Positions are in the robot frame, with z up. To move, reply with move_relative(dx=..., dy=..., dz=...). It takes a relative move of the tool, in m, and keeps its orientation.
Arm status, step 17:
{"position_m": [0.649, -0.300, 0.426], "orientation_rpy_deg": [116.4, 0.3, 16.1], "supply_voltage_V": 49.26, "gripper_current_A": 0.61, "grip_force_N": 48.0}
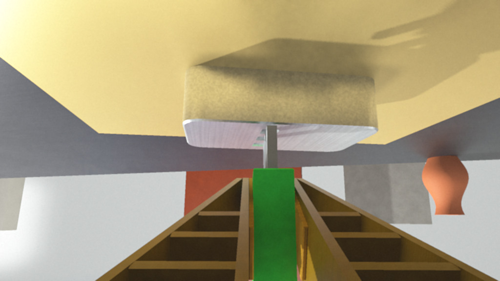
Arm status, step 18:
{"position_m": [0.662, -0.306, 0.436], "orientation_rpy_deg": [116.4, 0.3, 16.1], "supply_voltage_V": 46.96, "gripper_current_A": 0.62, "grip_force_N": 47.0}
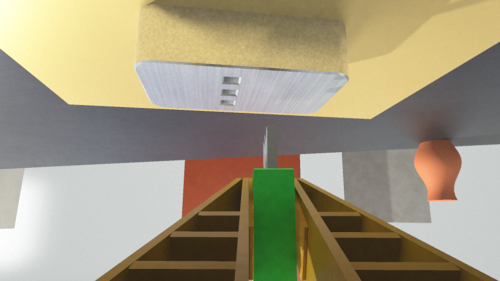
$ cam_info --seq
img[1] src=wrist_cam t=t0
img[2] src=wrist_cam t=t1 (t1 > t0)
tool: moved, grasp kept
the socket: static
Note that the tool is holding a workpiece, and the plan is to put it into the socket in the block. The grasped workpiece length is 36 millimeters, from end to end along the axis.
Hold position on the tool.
move_relative(dx=0.000, dy=0.000, dz=0.000)
